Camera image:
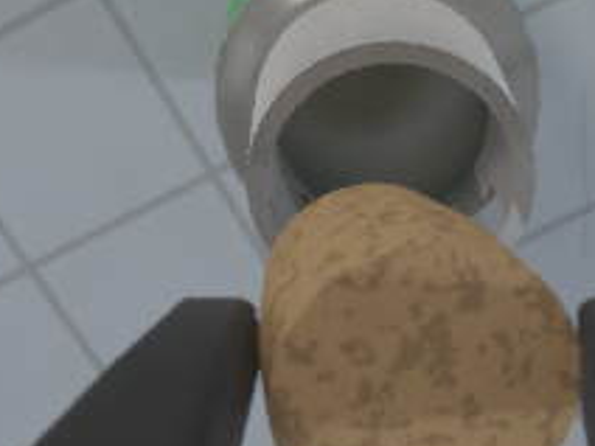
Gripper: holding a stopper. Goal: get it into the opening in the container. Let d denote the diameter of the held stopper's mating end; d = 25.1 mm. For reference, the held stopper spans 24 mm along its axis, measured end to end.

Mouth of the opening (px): [392, 184]
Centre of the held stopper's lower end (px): [369, 285]
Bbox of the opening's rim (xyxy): [267, 63, 514, 297]
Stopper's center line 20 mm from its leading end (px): [417, 372]
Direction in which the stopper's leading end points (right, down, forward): [-0.26, -0.41, 0.88]
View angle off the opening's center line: 20 degrees
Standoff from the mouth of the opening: 14.6 mm
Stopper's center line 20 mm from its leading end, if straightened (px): [377, 380]
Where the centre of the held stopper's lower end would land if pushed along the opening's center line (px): [364, 230]
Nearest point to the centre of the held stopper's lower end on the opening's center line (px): [400, 236]

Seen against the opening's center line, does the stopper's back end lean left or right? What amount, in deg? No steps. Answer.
Right, 10 degrees

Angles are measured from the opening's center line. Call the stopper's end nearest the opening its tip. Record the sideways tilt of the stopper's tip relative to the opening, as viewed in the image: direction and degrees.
Left, 10°

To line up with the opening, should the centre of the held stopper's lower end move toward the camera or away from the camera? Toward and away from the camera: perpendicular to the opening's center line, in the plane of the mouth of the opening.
Toward

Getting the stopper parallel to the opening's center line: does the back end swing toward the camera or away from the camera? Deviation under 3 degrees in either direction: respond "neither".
neither
